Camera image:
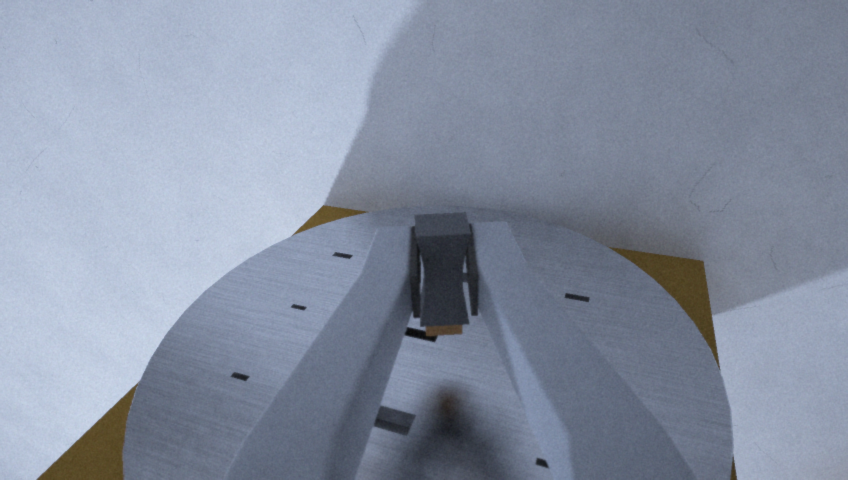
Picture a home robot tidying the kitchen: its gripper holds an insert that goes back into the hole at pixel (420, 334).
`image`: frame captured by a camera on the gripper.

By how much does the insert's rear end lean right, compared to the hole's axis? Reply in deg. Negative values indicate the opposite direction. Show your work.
Tip at x=443, y=331
20 mm back along its center line: x=442, y=259
If it were straight, that would be at x=441, y=261
The difference has a component of 1.4 px right
At about 4.76 px/mm, that's 1.4 / 4.76 = 0.3 mm
Its rear end leans asin(0.3 / 20) = 1° that way, so its tip points left
Answer: +1
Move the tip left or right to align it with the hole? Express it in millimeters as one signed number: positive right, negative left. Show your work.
Tip at x=443, y=331, hole at x=420, y=334
Gap along the axis ≈ 10.1 mm
Pushed straight in, it lands at x=445, y=362
Its miss has a component of 23.3 px right
Scale that way ≈ 3.98 px/mm
Offset = 23.3 / 3.98 = 5.9 mm
Answer: -5.9
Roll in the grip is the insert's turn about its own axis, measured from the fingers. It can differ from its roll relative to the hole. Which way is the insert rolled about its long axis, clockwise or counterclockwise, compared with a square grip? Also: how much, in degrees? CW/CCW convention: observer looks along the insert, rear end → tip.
Counterclockwise, 2°
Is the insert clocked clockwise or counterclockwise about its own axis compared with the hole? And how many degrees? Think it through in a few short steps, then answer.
Across its tip, its midline runs from x=426, y=332 to x=461, y=331
Matched to the hole, that would run from x=427, y=328 to x=460, y=335
So it's rolled about 22° counterclockwise
Answer: Counterclockwise, 22°
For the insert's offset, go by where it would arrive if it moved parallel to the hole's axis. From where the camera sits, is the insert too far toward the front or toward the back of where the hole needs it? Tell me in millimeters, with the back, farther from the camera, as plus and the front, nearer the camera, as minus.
-10.2 mm
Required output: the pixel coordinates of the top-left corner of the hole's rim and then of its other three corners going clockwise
x=405, y=326, x=439, y=333, x=435, y=342, x=401, y=334
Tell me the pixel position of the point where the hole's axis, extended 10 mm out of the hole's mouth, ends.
x=417, y=304
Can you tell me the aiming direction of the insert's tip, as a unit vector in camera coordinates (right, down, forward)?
[0.04, 0.85, 0.52]
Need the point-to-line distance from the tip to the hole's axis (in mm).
11.8 mm
